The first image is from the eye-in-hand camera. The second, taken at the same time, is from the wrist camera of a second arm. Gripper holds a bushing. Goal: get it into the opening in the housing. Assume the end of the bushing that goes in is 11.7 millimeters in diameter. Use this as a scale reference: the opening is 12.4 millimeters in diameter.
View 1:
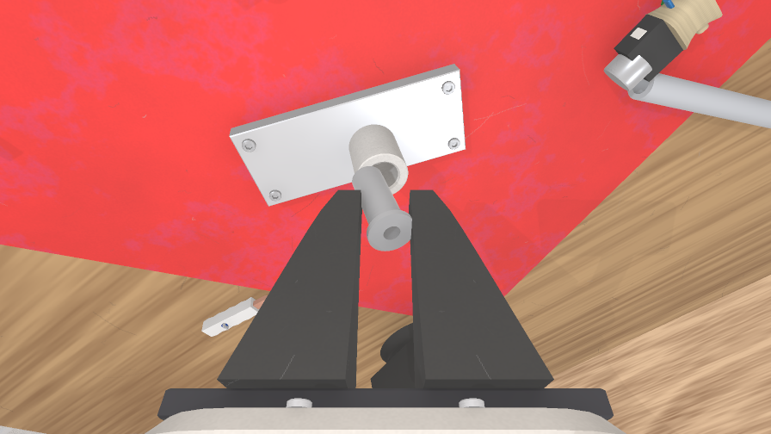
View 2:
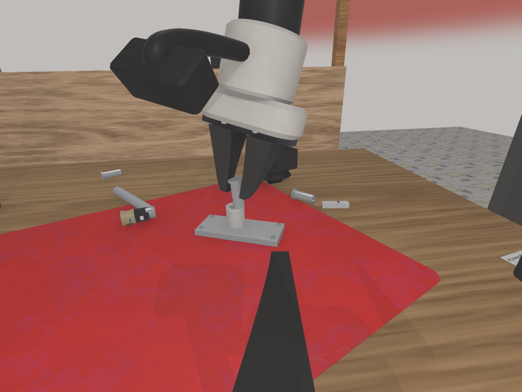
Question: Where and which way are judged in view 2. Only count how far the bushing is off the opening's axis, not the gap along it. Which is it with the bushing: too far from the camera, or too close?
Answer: Too close to the camera, 3.7 mm.
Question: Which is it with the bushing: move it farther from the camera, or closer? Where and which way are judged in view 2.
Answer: Move it farther from the camera, 3.7 mm.
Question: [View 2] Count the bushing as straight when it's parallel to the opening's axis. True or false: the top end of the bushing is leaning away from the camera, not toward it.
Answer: True
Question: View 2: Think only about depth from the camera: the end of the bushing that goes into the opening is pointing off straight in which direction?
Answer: Toward the camera
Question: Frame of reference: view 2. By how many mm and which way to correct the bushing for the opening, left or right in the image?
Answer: 4.8 mm left
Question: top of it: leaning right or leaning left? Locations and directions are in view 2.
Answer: left
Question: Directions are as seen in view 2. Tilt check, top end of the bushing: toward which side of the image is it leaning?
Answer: Left
